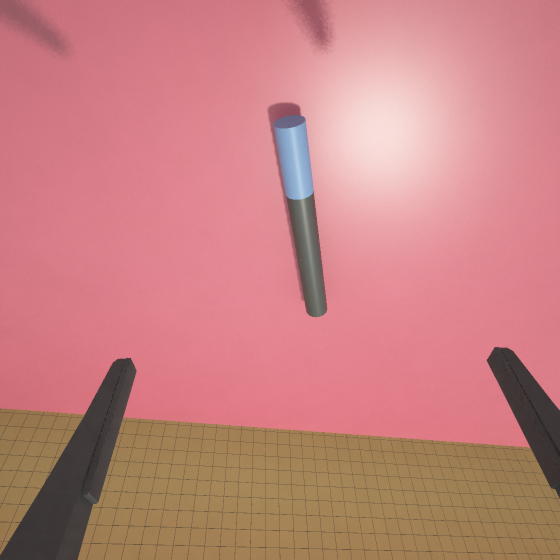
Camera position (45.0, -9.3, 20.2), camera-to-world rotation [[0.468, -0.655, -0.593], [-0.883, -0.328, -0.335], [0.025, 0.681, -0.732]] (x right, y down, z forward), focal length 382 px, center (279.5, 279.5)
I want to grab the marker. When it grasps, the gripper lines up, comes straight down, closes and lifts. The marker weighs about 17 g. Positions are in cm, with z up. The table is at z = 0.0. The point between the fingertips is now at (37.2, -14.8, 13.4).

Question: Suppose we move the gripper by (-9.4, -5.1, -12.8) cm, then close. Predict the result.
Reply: It's held firmly, and lifts cleanly.

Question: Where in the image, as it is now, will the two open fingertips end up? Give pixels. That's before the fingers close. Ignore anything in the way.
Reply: (218, 301) and (362, 297)

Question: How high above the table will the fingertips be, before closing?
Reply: 0.6 cm
